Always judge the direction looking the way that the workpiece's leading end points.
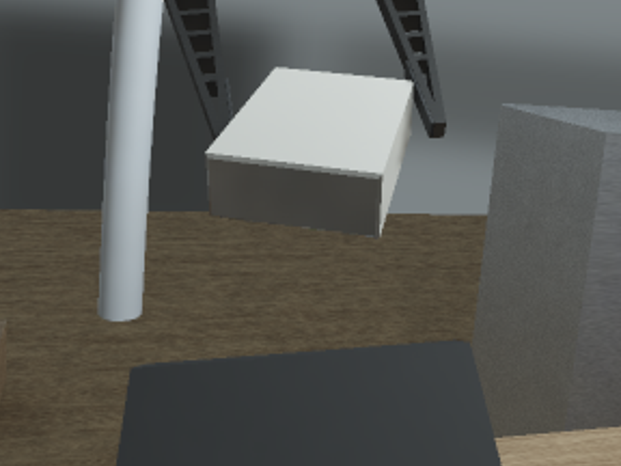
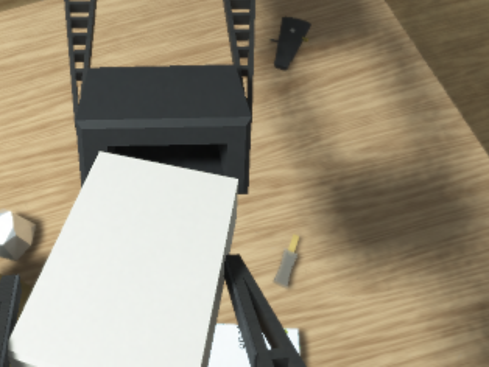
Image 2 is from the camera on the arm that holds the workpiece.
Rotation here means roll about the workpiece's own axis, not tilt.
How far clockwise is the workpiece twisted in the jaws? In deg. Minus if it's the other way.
-4

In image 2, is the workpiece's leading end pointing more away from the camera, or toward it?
away
